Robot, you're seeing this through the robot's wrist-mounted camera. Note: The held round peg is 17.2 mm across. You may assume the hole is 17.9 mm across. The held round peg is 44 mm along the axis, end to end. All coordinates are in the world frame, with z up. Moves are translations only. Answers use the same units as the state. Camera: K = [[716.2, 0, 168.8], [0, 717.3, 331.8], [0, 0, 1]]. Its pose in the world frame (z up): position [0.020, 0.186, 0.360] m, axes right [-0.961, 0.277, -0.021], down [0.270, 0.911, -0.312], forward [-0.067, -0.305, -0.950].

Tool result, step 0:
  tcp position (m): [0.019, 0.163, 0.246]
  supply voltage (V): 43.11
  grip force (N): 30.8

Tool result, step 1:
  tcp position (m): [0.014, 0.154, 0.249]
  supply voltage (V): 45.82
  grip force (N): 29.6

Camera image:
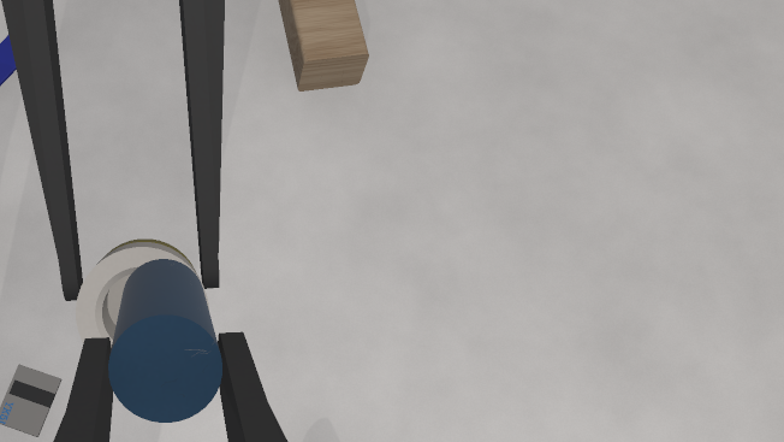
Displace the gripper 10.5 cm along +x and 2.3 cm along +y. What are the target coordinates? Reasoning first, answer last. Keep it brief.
Now at [0.014, 0.154, 0.249]
Move by [0.105, 0.023, 0.000]
x: 0.014 + 0.105 = 0.119
y: 0.154 + 0.023 = 0.177
z: 0.249 + 0.000 = 0.249
So: [0.119, 0.177, 0.249]
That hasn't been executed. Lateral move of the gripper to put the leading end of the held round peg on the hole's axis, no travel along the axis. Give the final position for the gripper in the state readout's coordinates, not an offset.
[0.019, 0.156, 0.247]
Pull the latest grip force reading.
29.6 N
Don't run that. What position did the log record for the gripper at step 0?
[0.019, 0.163, 0.246]
